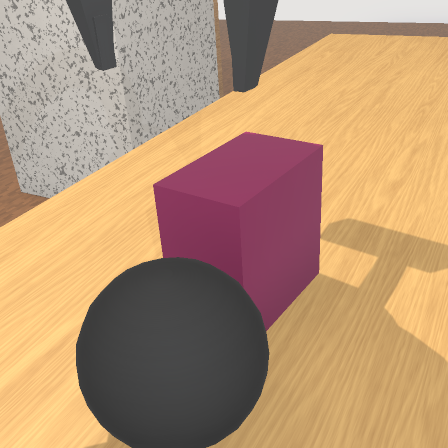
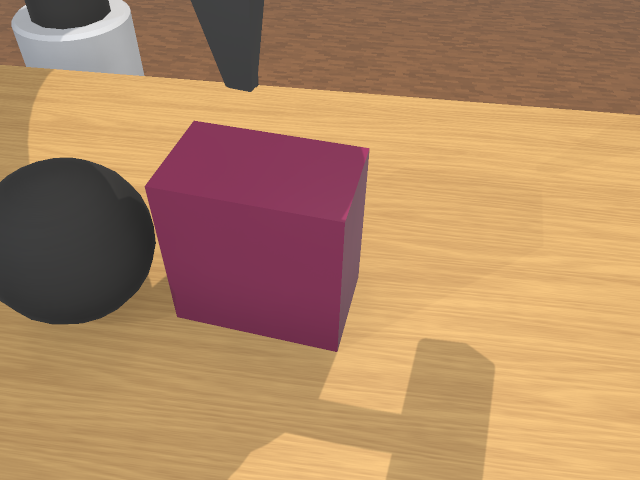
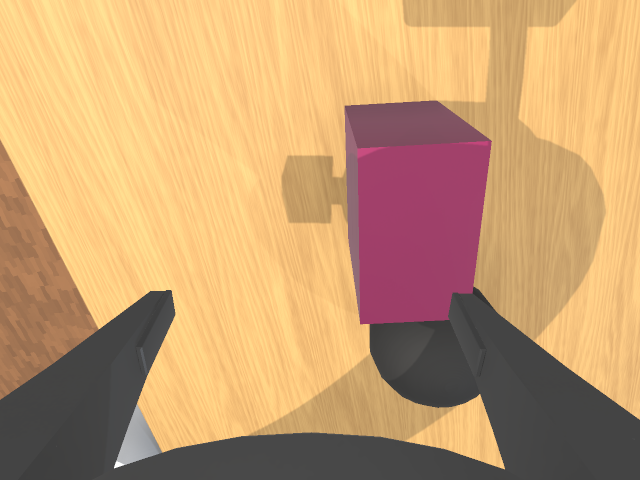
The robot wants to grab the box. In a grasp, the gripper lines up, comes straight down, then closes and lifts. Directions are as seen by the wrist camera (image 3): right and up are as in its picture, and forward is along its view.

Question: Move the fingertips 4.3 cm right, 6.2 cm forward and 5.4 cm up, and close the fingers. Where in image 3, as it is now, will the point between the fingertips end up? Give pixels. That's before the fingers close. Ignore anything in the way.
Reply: [410, 163]

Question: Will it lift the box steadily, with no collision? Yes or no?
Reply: Yes
